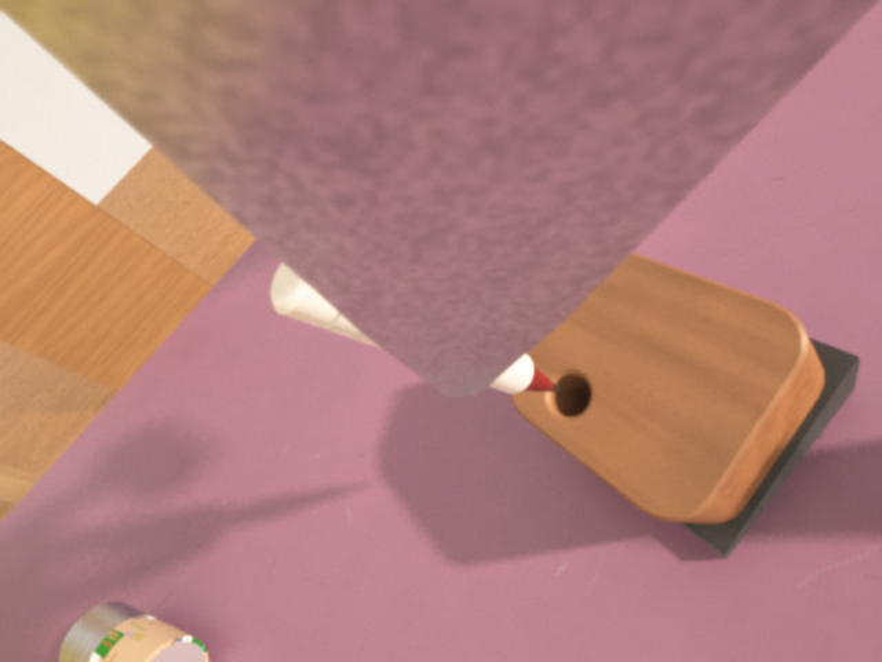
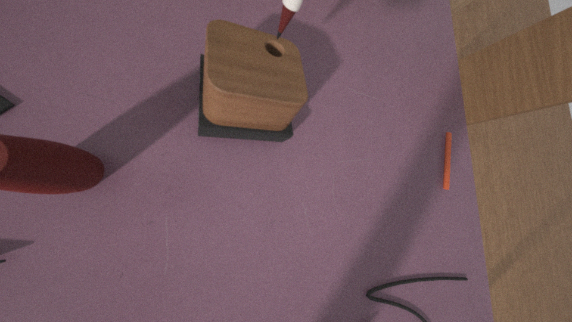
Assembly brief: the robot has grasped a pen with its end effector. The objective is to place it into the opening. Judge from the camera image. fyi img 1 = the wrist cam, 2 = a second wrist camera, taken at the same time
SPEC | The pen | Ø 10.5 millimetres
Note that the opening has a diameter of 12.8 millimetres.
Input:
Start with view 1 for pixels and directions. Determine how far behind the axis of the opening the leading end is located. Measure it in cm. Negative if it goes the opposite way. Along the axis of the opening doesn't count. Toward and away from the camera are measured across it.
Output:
-0.1

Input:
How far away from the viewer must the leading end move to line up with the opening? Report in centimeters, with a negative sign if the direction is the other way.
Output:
0.1
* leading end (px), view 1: [558, 390]
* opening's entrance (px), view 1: [568, 394]
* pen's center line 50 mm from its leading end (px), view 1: [440, 342]
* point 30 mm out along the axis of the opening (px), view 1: [510, 370]
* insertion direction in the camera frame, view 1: [0.66, 0.29, 0.69]
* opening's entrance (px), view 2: [274, 48]
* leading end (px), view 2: [277, 38]
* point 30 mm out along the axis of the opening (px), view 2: [292, 4]
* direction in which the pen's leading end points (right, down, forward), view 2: [-0.40, 0.38, 0.84]
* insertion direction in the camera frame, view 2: [-0.40, 0.37, 0.84]
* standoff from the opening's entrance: 0.8 cm
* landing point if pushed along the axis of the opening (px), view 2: [273, 48]
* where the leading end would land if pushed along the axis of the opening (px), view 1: [571, 395]

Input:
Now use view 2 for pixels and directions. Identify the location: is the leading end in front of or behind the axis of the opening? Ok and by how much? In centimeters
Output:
in front, 0.1 cm
